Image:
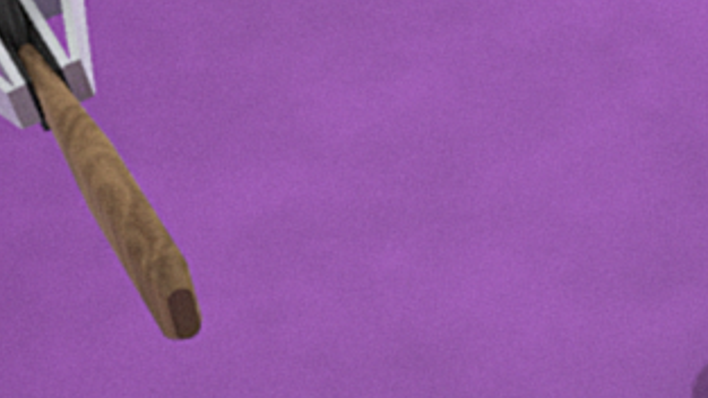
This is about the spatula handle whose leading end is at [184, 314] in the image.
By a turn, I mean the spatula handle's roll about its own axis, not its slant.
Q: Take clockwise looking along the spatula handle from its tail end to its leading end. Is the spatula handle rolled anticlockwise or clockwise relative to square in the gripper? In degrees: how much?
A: anticlockwise, 4°
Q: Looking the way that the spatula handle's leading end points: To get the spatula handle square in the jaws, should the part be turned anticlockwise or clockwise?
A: clockwise
